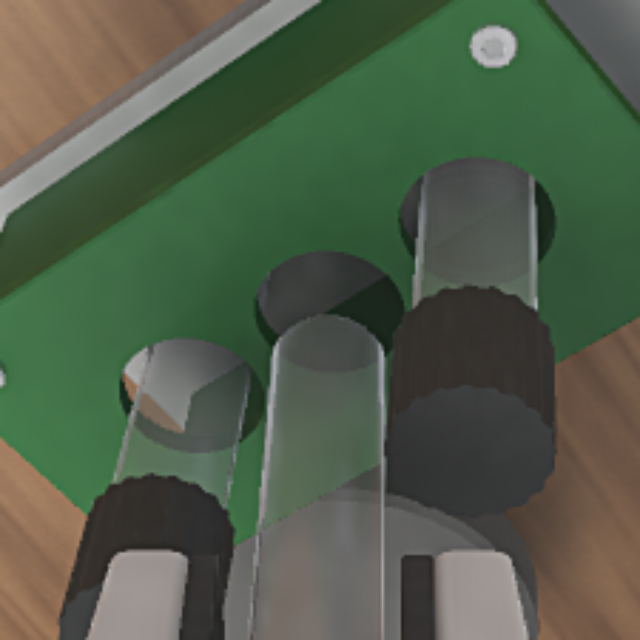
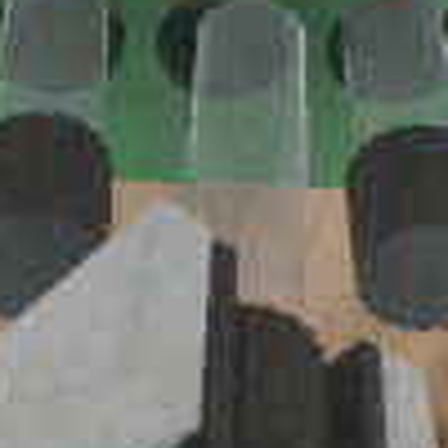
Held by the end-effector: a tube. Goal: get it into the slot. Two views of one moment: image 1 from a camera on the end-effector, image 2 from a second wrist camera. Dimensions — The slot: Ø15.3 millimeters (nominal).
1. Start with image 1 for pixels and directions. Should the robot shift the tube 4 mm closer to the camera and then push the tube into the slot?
Not yet. Swing the tube's rear end 3 deg left, pivoting on its tip. Then make that move, and guide it straight in.
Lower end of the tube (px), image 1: (328, 356)
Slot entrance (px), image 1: (329, 313)
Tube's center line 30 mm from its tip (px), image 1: (319, 566)
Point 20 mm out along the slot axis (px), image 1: (311, 443)
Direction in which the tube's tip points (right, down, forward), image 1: [0.00, -0.50, 0.86]
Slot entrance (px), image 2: (226, 44)
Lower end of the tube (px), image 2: (251, 34)
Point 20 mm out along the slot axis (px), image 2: (229, 171)
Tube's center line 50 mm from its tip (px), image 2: (242, 392)
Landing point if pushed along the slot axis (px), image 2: (250, 23)
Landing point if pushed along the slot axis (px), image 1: (330, 344)
